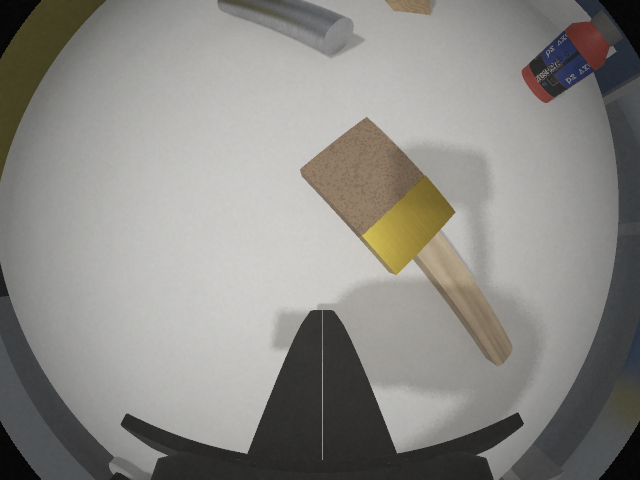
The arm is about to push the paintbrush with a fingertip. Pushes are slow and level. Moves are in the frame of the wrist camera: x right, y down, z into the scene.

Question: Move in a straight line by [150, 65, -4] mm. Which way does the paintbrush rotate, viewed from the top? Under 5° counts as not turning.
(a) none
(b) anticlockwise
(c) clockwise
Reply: a
